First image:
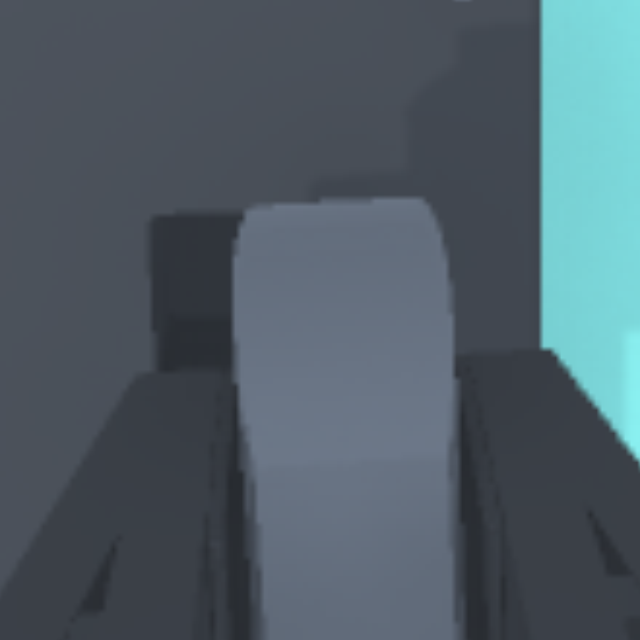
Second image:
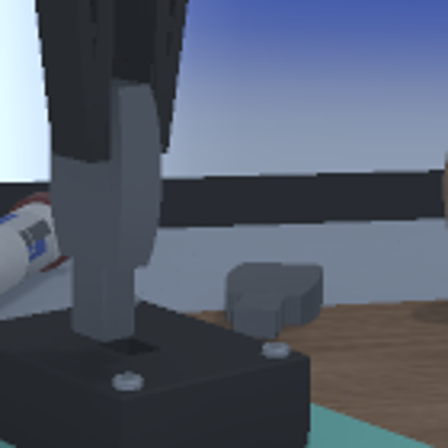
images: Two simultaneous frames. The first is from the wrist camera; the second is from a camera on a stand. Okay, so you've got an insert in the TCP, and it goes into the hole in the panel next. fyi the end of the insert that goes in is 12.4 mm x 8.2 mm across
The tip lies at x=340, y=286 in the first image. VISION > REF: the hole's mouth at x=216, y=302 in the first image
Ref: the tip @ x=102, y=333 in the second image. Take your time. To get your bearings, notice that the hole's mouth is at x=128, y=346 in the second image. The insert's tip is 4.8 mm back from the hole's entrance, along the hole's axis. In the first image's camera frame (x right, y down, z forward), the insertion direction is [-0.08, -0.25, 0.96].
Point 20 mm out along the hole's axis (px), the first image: x=203, y=407
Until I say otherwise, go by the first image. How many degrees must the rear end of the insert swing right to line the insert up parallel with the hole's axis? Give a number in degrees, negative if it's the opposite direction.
0
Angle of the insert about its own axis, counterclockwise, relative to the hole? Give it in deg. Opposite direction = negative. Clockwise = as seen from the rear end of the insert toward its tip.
1
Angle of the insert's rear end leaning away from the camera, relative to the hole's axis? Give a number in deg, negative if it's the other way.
0
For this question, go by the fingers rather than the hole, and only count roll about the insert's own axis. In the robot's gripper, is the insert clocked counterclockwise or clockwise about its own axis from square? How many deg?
0°
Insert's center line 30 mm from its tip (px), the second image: x=104, y=196
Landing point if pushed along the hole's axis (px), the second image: x=102, y=355
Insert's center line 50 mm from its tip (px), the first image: x=360, y=628
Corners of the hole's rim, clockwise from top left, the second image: x=95, y=343, x=128, y=336, x=162, y=349, x=129, y=356
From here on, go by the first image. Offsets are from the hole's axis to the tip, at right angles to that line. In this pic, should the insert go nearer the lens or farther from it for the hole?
Farther
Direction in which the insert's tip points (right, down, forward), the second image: [-0.02, 1.00, 0.05]
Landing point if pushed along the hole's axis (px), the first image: x=338, y=264
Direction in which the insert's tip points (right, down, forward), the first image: [-0.09, -0.25, 0.96]
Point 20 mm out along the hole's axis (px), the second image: x=129, y=256
